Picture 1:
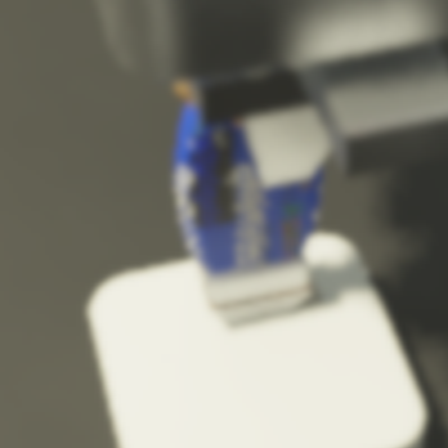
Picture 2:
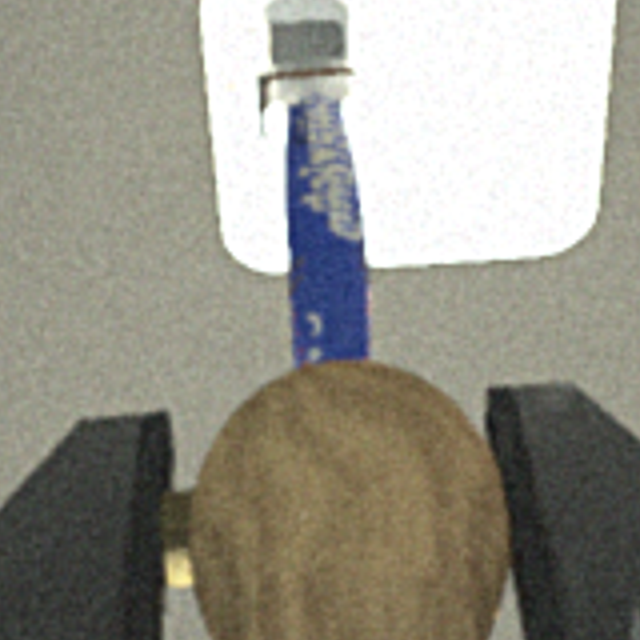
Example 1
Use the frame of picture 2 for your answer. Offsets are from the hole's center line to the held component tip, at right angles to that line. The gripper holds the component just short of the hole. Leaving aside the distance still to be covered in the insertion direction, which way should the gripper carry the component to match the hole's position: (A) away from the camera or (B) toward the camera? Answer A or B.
B

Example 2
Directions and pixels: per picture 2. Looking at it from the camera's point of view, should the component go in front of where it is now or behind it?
front

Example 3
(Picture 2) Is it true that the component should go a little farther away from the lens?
No

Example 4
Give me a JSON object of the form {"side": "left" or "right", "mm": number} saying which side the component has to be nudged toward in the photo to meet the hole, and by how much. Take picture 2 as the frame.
{"side": "left", "mm": 1.2}
